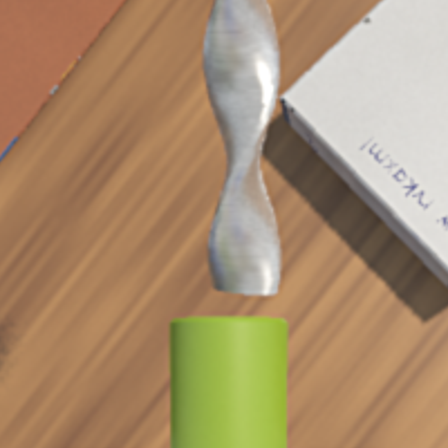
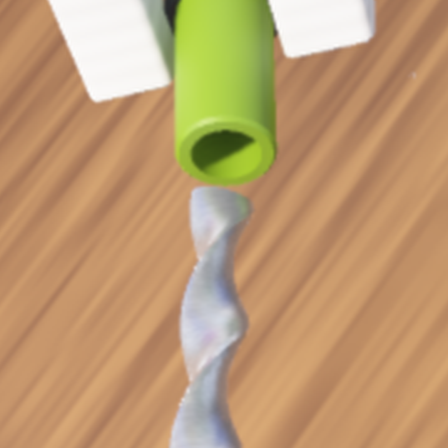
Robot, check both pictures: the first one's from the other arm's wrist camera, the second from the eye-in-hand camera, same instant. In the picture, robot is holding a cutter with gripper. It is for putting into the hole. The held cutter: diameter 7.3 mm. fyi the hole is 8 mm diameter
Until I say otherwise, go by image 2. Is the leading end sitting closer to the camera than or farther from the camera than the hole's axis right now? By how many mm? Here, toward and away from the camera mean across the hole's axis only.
farther, 4 mm
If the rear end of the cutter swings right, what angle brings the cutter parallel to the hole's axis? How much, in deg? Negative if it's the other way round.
3
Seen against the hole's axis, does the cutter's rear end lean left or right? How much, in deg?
left, 3°
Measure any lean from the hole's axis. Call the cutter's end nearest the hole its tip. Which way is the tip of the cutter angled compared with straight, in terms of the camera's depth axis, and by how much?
Away from the camera, 12°
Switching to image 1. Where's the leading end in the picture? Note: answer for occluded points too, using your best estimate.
(244, 290)
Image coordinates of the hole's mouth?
(228, 318)
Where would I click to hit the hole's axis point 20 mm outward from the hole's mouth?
(228, 107)
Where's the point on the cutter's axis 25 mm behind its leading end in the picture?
(241, 25)
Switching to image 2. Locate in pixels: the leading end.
(223, 200)
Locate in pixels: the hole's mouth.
(226, 154)
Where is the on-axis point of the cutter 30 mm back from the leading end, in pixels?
(210, 393)
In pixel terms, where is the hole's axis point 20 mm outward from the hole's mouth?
(227, 304)
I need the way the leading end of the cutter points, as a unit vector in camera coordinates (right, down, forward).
[0.03, -0.80, 0.60]
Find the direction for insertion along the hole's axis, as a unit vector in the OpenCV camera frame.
[-0.02, -0.91, 0.41]
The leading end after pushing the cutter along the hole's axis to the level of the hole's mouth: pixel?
(222, 180)
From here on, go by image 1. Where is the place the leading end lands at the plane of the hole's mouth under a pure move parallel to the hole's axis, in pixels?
(244, 319)
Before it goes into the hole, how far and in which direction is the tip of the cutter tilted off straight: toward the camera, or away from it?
13° away from the camera
